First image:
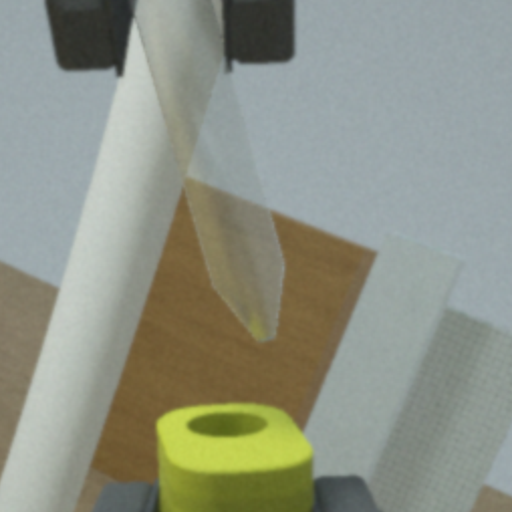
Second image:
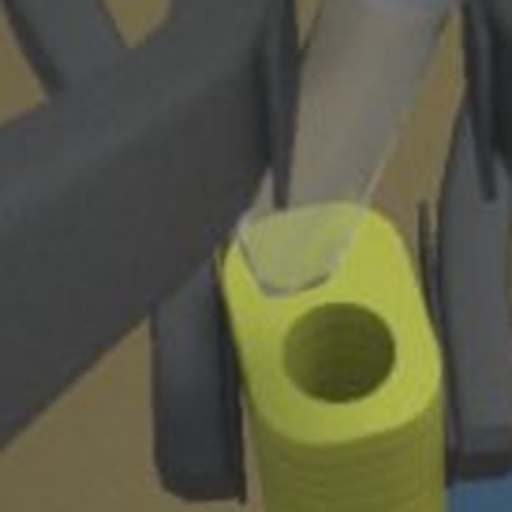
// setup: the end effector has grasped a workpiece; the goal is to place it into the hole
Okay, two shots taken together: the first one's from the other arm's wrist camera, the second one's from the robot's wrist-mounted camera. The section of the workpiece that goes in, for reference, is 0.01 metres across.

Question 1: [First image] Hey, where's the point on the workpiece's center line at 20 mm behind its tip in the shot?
[225, 194]
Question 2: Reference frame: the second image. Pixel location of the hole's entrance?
[339, 351]
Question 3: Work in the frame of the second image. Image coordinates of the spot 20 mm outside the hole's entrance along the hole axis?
[326, 237]
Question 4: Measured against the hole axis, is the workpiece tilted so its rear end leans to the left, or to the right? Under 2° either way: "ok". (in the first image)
left
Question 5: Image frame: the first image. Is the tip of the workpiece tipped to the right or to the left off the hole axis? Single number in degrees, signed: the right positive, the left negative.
+15
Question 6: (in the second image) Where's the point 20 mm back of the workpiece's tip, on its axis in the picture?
[315, 179]
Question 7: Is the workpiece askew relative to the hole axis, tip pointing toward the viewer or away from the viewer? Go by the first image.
toward
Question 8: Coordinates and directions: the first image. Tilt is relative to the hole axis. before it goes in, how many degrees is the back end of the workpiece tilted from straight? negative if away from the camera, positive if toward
-5°
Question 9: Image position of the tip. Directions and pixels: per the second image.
[273, 287]
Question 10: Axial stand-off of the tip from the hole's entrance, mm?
12.2 mm
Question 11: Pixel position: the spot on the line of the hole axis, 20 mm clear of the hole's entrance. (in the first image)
[224, 282]
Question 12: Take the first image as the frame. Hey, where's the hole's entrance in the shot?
[226, 424]
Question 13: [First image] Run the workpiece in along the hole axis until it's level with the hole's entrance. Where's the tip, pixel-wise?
[266, 424]
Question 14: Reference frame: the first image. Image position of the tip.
[266, 339]
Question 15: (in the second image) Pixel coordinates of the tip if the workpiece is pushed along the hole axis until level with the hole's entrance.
[283, 355]
